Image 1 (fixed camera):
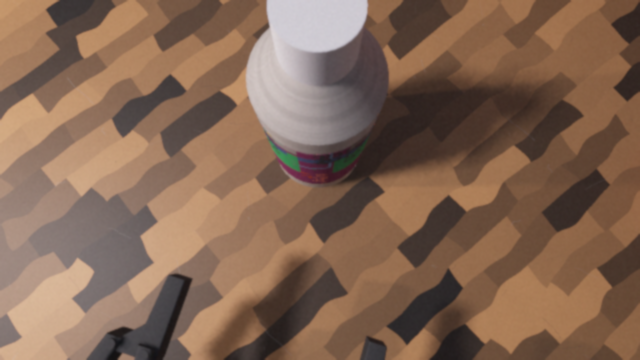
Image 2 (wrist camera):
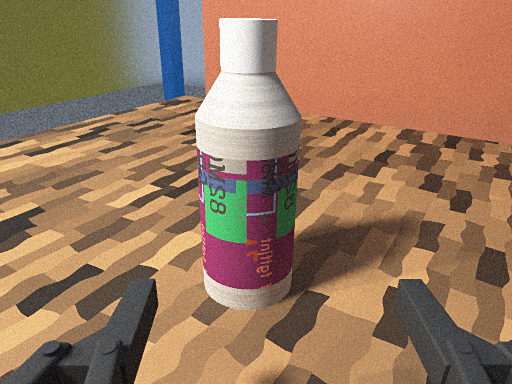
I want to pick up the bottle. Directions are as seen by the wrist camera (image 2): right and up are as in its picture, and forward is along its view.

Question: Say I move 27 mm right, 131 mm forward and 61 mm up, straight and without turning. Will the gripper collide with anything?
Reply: Yes
